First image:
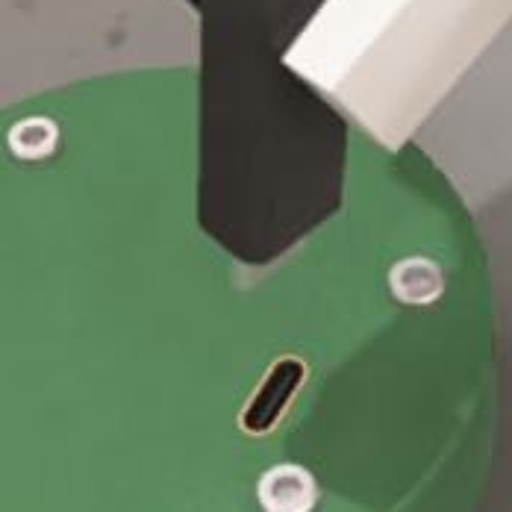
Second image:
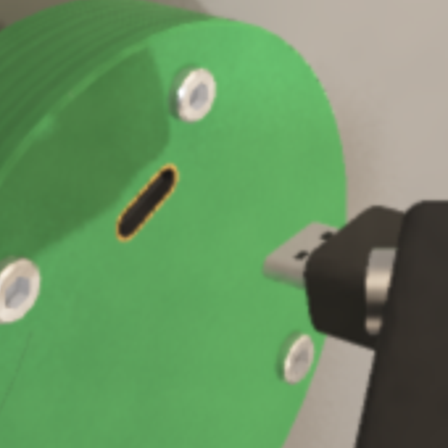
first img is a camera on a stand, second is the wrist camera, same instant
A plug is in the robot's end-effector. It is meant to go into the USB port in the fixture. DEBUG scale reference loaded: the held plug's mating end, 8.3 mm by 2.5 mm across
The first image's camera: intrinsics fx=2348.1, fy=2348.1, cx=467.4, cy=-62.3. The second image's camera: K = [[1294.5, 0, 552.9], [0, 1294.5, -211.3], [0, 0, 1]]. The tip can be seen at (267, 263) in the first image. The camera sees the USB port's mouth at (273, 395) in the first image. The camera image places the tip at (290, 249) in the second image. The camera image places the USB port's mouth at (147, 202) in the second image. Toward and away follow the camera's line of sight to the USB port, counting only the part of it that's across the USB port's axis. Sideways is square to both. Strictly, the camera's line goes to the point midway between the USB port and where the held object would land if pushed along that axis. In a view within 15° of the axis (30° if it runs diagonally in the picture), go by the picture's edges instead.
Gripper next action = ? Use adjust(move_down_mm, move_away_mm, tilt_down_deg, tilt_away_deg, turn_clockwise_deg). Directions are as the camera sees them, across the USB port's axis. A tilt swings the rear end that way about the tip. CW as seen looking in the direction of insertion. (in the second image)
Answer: adjust(-0.2, 0.9, 1, 6, -17)
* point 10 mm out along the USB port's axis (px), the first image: (265, 331)
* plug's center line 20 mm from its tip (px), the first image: (274, 112)
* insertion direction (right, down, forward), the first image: [0.02, 0.72, 0.69]
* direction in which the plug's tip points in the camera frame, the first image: [-0.09, 0.72, 0.69]
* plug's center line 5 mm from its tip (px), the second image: (329, 261)
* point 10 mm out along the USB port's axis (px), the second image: (220, 225)
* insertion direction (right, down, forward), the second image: [-0.89, -0.10, 0.44]
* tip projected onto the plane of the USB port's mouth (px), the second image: (141, 202)
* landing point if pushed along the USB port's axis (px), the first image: (283, 392)
